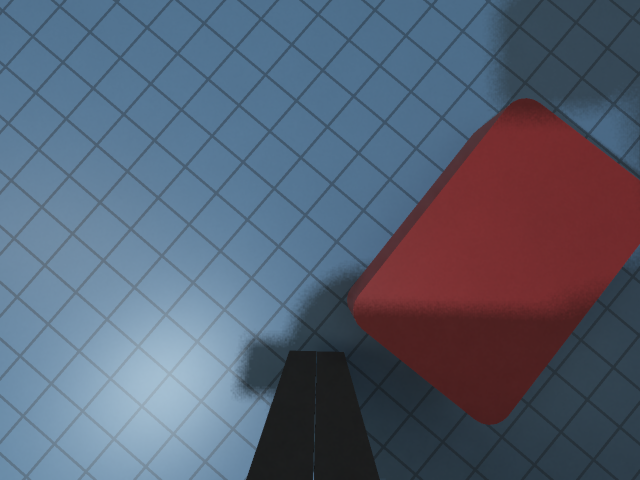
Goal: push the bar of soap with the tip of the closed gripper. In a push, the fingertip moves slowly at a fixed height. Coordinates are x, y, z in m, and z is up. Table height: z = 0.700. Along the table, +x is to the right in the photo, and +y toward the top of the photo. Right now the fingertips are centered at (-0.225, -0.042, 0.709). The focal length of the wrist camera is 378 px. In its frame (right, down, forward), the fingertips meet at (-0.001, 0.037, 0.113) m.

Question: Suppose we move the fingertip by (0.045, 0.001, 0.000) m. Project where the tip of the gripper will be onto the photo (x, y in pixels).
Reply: (465, 359)

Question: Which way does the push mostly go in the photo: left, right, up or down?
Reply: right

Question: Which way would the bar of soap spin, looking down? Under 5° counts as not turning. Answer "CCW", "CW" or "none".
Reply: CCW
